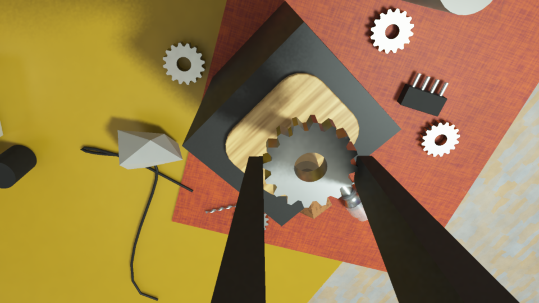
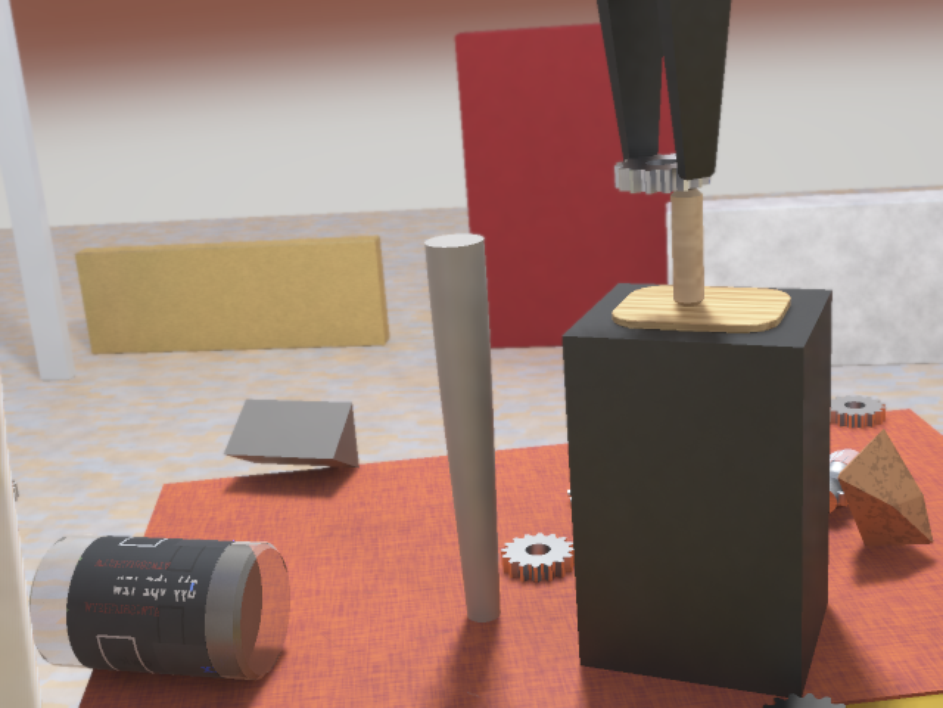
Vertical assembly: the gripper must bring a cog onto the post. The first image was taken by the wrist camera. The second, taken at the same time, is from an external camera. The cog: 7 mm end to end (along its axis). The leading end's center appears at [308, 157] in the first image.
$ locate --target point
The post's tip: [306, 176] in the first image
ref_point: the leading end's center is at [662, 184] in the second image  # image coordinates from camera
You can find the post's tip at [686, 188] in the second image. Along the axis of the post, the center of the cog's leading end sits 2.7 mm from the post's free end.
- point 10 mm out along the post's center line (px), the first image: [310, 191]
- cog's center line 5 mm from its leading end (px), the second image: [662, 168]
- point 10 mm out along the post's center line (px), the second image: [685, 158]
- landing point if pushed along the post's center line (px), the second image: [663, 192]
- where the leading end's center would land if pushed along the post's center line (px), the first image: [307, 154]
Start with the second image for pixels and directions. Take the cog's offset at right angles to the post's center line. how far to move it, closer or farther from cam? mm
farther, 4.9 mm
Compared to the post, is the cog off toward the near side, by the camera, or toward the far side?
Toward the near side, 4.9 mm.
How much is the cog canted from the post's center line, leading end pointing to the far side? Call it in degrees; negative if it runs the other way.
0
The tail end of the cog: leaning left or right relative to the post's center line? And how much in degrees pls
1° left
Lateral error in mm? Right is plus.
-7.6 mm
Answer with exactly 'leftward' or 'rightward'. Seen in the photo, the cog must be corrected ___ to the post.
rightward
